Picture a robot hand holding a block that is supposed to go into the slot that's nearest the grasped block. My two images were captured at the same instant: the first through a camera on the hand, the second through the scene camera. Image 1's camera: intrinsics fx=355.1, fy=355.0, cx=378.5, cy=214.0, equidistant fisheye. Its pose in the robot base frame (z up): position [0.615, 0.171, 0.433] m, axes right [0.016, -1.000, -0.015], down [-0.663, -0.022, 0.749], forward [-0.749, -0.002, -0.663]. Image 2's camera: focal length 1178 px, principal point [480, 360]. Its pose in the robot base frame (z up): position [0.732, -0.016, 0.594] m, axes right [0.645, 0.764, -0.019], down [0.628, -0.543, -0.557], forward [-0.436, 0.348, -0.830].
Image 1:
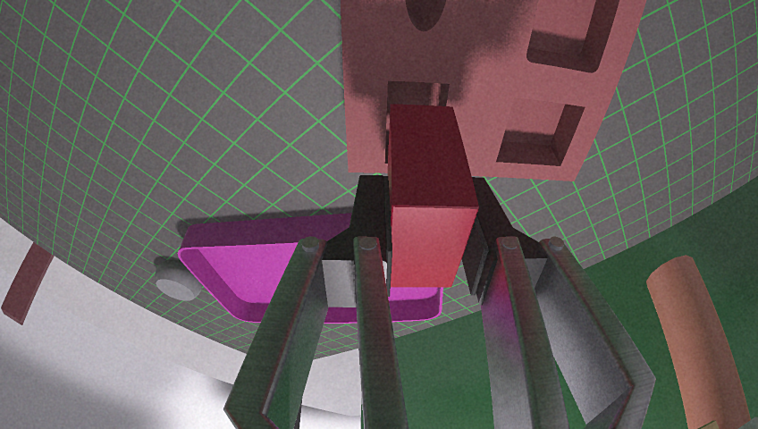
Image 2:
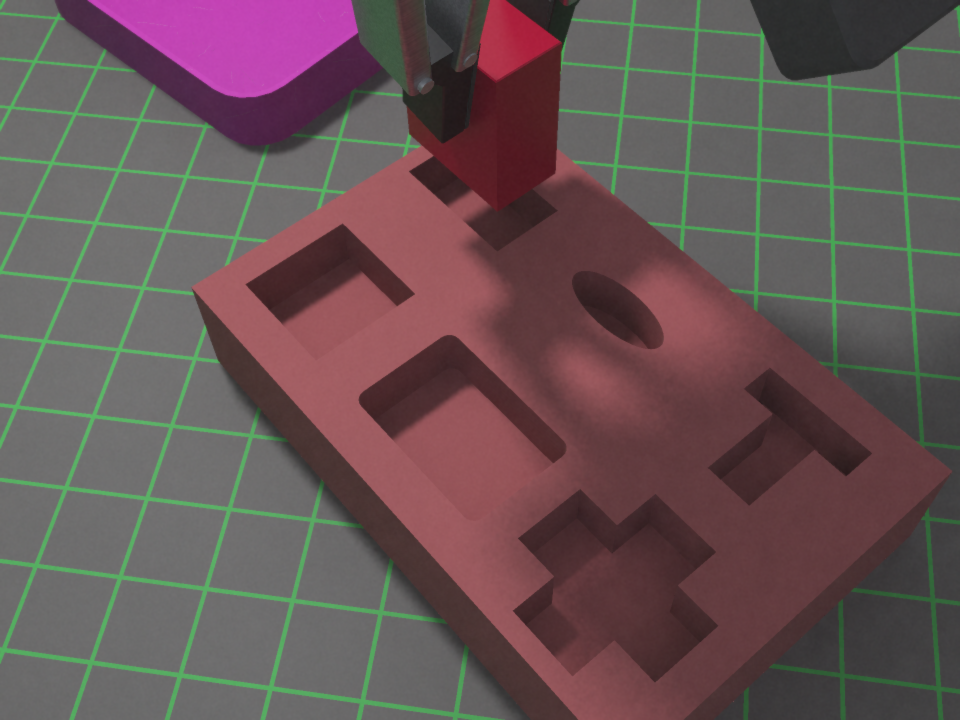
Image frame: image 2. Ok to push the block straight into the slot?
Yes. It's lined up and straight, so push it straight in.
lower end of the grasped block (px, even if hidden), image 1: [417, 149]
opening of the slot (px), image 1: [414, 126]
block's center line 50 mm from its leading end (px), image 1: [425, 242]
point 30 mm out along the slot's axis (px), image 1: [419, 167]
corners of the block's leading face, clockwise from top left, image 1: [391, 104], [451, 107], [437, 186], [387, 185]
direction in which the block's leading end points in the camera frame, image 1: [0.02, -0.75, 0.66]
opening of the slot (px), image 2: [482, 190]
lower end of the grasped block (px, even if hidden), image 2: [481, 154]
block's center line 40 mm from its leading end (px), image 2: [479, 60]
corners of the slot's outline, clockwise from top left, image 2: [408, 171], [468, 134], [557, 210], [497, 251]
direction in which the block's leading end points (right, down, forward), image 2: [0.02, 0.56, 0.83]
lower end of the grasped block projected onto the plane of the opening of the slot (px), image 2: [482, 190]
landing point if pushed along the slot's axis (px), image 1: [414, 126]

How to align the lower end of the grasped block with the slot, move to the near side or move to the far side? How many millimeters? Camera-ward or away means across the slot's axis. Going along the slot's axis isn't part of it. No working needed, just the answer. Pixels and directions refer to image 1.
0.0 mm
